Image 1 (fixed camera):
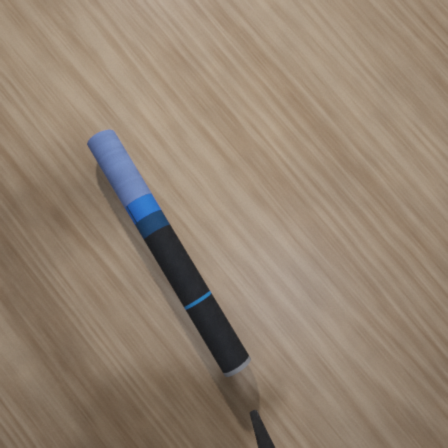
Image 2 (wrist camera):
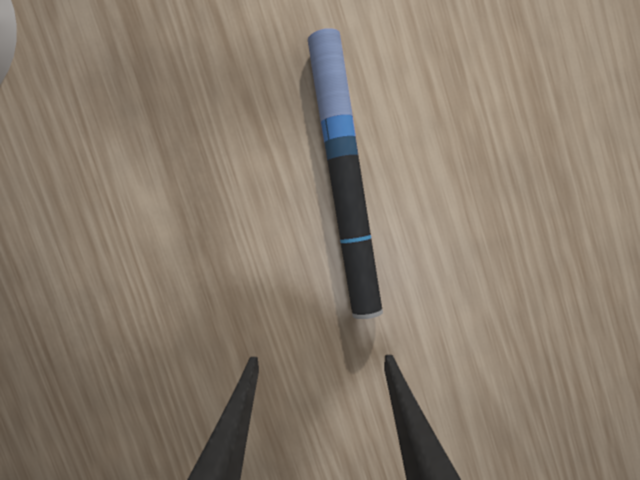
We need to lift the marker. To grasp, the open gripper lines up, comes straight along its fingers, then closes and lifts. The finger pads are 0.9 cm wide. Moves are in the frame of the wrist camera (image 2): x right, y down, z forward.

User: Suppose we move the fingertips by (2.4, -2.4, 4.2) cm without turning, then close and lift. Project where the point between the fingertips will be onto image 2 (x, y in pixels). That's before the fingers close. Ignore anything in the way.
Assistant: (367, 289)

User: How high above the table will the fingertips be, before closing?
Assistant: 0.6 cm

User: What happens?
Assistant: It's held firmly, and lifts cleanly.
